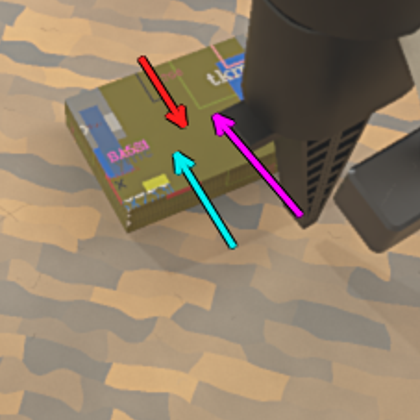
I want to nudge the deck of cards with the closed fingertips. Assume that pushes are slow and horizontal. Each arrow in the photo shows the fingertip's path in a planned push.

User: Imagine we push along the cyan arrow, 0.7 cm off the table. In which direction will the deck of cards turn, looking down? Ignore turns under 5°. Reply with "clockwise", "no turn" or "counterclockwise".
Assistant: clockwise
